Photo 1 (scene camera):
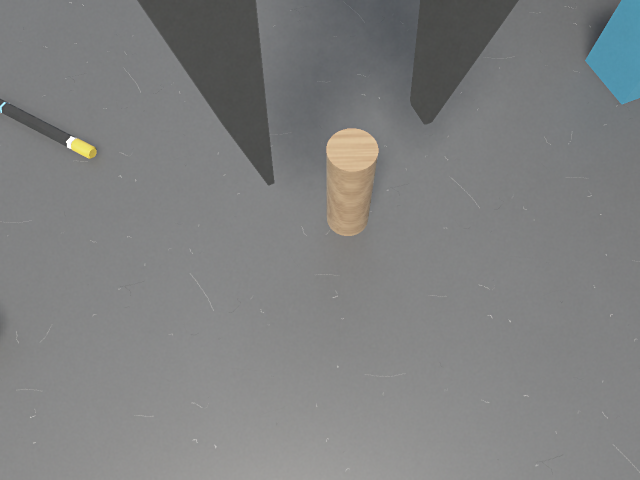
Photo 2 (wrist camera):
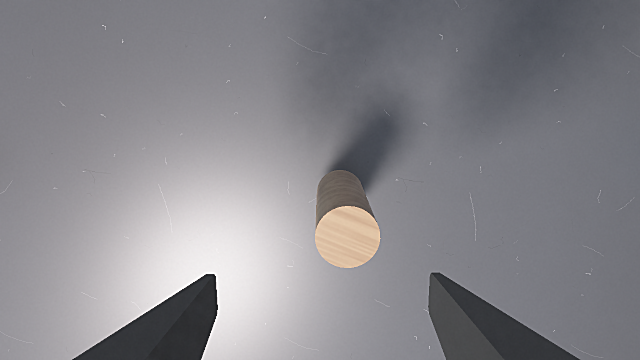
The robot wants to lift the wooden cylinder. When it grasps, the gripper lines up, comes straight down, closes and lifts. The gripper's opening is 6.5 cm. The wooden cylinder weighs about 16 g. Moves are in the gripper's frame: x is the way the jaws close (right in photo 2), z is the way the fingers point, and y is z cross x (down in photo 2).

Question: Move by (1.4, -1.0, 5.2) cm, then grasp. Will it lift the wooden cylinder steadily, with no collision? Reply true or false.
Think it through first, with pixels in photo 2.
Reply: Open fingertips: (279, 211) and (433, 210)
Their height above the table: 3.4 cm
Way in: clear.
The fingers overlap it by 3.0 cm from their tips.
Width at the pads: 2.3 cm
Once gripped, the pads press on it head-on.
Weight: about 16 g
Center of mass: (343, 211), 0.1 cm horizontally from the middle of where it's gripped
The pads can hold that.
Answer: true
